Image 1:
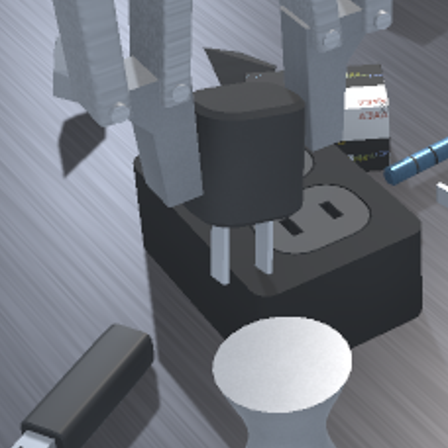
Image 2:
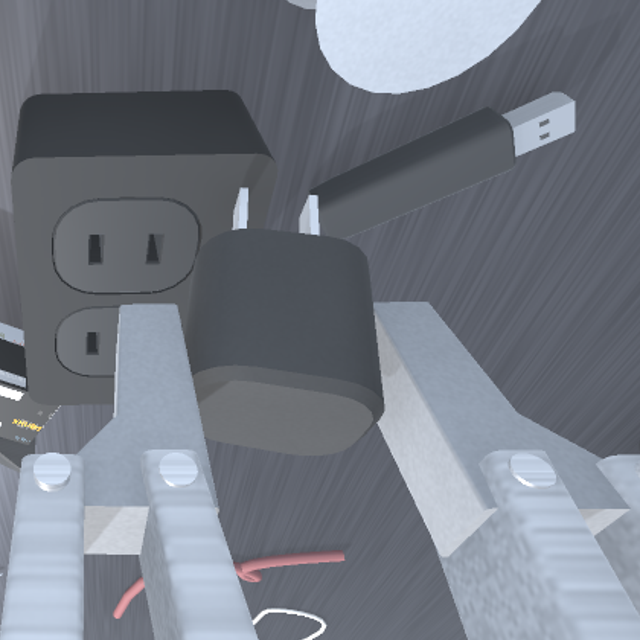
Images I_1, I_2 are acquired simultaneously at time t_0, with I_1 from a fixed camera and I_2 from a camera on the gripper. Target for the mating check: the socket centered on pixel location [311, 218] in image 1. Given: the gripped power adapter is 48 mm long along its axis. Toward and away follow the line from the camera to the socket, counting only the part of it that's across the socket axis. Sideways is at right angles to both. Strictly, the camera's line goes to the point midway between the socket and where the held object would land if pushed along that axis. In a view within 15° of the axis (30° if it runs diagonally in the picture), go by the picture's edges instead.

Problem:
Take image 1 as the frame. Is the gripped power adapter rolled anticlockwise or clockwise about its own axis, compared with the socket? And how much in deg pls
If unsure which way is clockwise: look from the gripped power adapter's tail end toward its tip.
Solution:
0°
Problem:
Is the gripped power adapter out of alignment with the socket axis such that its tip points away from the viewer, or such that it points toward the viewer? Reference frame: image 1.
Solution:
toward
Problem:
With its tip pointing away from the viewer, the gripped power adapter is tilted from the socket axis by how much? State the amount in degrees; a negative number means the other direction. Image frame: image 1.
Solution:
-16
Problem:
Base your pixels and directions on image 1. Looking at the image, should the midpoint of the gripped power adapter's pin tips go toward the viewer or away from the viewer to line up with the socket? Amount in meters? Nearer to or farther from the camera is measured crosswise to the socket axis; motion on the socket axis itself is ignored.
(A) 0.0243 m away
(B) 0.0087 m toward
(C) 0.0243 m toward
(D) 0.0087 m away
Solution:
A
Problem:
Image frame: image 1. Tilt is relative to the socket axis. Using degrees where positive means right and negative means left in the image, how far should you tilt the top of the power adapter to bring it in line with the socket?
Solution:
-5°
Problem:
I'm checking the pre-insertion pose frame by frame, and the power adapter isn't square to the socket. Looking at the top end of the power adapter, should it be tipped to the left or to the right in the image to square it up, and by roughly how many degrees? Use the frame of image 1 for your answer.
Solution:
To the left, about 5°
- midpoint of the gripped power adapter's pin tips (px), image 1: x=241, y=275
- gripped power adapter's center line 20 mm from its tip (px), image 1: x=243, y=203
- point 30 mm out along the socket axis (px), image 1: x=306, y=127
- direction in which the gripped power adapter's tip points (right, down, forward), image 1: [-0.06, 0.95, 0.30]
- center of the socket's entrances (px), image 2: x=125, y=249
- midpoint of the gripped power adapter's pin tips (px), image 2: x=274, y=202
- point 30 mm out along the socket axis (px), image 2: x=137, y=348
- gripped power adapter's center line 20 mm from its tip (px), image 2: x=273, y=279
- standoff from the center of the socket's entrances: 0.0020 m
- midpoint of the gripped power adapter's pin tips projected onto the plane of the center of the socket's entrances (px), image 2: x=271, y=197
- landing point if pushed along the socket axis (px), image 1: x=242, y=281
